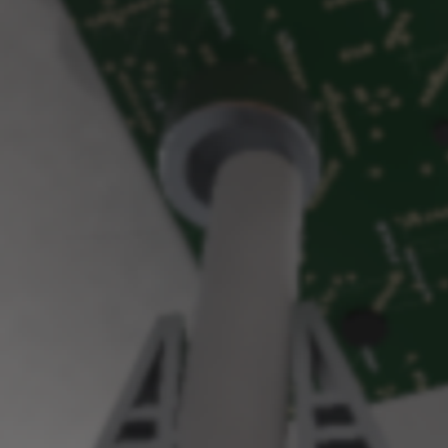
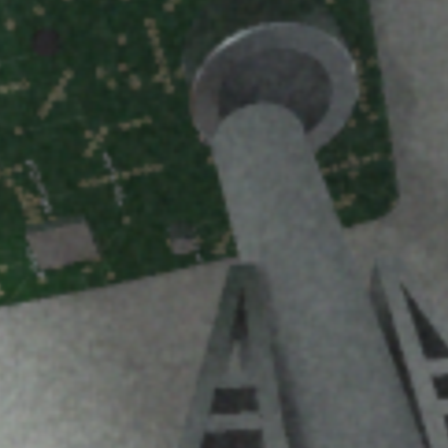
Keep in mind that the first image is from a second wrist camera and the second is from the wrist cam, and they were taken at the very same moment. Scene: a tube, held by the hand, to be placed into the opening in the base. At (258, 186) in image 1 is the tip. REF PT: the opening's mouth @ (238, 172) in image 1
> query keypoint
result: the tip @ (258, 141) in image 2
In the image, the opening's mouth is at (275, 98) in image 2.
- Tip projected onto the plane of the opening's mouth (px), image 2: (250, 112)
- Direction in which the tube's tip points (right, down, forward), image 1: [0.08, -0.65, 0.76]
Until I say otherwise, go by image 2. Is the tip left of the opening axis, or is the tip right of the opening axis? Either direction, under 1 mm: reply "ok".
Left
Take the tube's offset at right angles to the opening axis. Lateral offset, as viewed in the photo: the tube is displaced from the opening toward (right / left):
Left
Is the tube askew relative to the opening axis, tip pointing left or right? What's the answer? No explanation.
Left
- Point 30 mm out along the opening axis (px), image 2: (321, 253)
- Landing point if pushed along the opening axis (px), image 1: (260, 158)
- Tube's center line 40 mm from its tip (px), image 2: (335, 381)
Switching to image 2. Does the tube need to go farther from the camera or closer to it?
Closer to the camera, by 1.0 mm.
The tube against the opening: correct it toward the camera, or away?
toward the camera
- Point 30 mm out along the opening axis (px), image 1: (228, 316)
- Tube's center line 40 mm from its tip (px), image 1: (234, 404)
